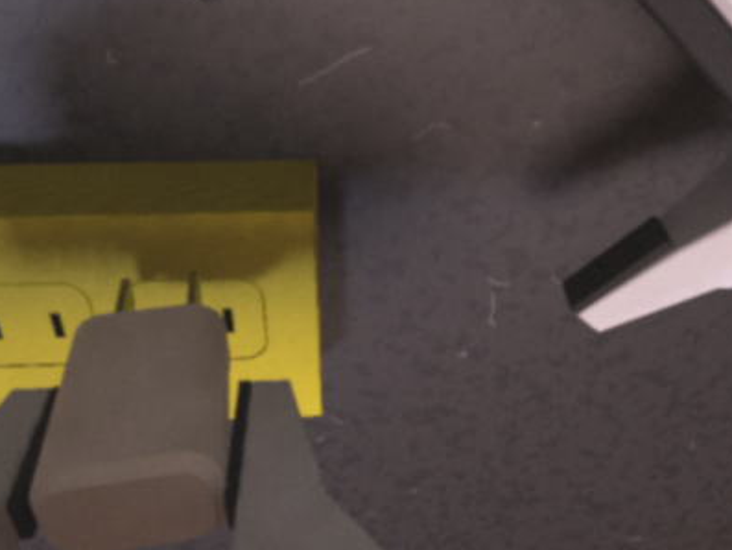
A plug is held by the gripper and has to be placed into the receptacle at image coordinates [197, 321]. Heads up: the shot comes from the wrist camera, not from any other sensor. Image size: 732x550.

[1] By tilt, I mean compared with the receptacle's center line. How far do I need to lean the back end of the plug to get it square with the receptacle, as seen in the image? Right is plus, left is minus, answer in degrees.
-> -5°

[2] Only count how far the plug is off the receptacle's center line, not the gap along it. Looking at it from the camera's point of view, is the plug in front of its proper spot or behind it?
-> front

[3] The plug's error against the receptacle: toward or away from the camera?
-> Toward

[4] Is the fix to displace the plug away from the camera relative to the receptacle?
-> Yes

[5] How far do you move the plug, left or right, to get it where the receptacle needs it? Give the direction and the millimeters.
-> 8.4 mm right

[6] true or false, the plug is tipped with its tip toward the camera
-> false
